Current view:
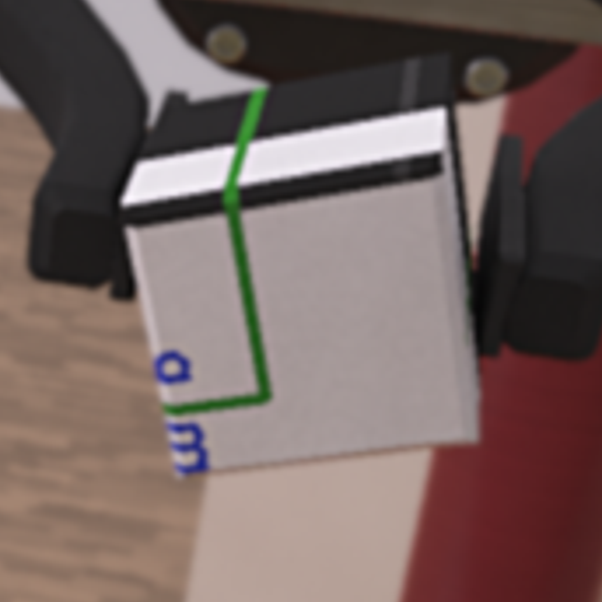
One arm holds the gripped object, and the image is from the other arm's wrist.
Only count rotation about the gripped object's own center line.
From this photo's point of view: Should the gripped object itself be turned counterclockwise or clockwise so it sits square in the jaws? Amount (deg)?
Clockwise, 18 deg
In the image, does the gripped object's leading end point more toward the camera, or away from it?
Toward
